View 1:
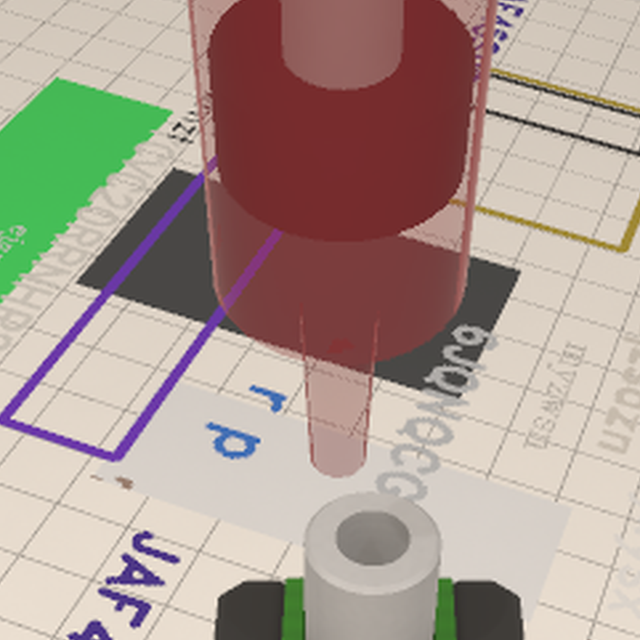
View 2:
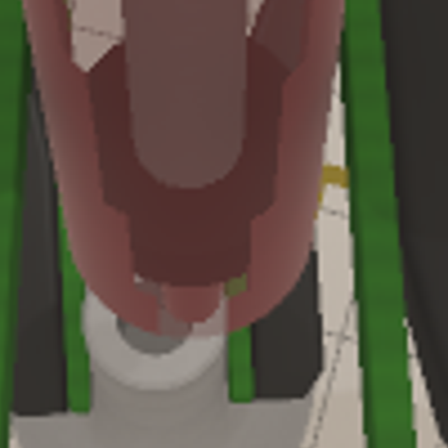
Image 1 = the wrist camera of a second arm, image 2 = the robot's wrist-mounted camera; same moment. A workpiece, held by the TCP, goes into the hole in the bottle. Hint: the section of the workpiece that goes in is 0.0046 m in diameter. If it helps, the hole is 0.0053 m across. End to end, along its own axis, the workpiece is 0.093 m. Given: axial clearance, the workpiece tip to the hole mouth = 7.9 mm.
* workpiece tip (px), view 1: (338, 455)
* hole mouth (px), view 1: (372, 537)
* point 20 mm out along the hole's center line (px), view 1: (381, 310)
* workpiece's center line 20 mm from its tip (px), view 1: (340, 218)
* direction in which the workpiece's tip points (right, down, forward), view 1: [-0.03, 0.53, 0.85]
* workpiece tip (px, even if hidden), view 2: (192, 295)
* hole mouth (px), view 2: (155, 315)
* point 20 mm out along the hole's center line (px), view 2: (150, 262)
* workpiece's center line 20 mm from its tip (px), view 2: (190, 197)
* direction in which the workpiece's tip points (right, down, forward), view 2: [0.00, 0.37, 0.93]
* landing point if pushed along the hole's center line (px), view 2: (192, 315)
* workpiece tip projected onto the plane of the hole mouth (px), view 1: (337, 536)
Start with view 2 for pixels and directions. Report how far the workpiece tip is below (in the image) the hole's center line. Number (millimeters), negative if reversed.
0
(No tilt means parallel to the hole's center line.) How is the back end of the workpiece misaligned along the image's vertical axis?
Tilted up
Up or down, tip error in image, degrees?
Down 6°
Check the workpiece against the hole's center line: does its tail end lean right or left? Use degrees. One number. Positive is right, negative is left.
-1
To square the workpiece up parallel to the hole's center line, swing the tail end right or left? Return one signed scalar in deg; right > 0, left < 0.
1
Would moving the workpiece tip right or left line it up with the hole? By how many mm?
3 mm left
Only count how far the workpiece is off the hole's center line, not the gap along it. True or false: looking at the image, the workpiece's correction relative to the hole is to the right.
False
